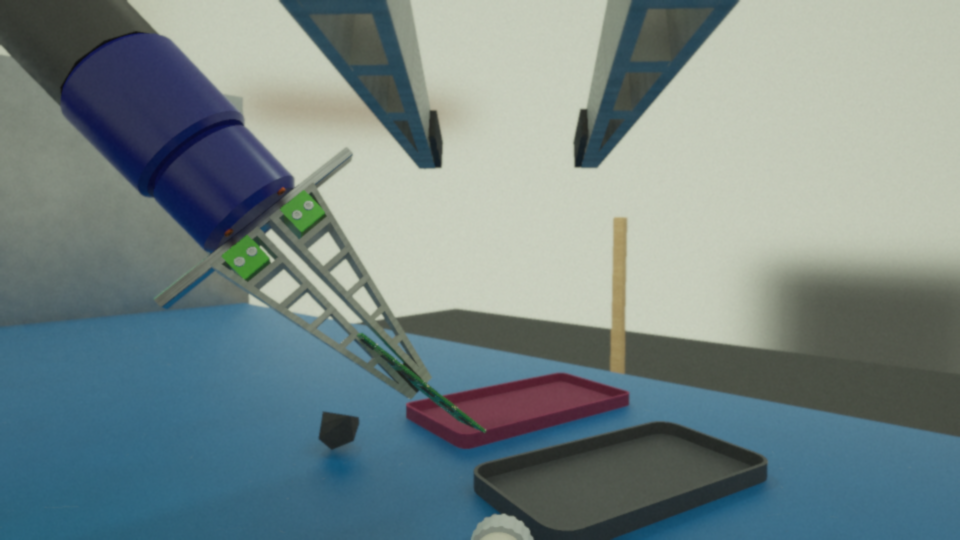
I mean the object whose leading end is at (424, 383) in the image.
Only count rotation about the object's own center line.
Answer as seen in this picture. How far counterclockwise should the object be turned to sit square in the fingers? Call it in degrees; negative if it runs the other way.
-8

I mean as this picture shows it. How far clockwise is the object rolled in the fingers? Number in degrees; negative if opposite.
-8

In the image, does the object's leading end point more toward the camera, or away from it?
toward

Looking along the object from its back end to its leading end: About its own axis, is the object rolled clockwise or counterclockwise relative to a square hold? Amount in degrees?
clockwise, 8 degrees

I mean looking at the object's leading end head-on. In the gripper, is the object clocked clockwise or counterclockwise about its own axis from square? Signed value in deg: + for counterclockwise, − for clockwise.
8
